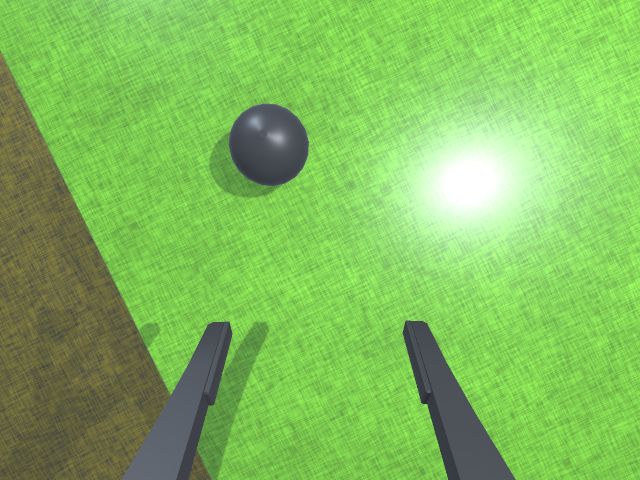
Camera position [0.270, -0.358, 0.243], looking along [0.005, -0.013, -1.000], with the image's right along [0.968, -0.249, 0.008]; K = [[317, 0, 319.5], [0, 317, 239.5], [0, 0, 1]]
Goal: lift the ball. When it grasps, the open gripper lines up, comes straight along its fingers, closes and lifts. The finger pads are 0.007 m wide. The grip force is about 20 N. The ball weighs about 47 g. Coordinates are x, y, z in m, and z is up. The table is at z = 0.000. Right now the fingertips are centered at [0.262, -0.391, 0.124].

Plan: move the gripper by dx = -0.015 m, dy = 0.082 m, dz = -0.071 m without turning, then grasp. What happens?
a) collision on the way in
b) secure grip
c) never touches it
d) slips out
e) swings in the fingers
c

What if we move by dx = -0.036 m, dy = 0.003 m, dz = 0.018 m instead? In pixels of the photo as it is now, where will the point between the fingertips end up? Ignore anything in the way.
[206, 362]

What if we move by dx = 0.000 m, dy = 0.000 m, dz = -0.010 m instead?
[317, 319]

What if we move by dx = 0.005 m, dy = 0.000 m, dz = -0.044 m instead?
[326, 300]

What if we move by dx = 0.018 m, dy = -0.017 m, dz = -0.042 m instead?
[360, 325]

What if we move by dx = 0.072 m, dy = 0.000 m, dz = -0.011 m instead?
[485, 275]

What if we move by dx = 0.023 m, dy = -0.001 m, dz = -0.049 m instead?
[359, 291]

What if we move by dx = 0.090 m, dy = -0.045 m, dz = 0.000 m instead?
[575, 381]
